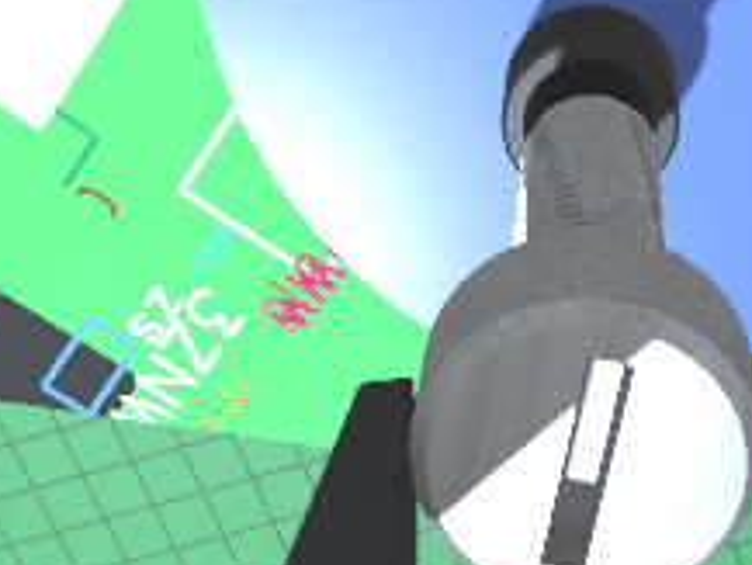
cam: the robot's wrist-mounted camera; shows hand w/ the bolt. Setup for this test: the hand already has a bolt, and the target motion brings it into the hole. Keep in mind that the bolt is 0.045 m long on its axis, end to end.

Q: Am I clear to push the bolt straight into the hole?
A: Yes. It's lined up and straight, so slide it straight in.

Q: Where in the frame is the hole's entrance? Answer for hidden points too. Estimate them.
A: (590, 124)

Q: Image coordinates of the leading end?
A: (590, 156)

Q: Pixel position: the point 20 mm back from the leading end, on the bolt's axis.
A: (588, 272)

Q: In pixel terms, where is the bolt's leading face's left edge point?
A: (524, 156)

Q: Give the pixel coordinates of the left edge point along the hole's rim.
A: (522, 124)

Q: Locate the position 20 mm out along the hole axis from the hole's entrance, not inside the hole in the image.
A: (588, 231)

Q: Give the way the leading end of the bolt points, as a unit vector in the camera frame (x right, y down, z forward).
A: [0.06, -0.50, 0.87]

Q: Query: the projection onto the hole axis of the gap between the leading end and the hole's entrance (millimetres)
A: 7 mm

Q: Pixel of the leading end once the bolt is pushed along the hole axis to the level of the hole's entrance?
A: (591, 123)

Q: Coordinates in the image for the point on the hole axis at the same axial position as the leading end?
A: (589, 157)
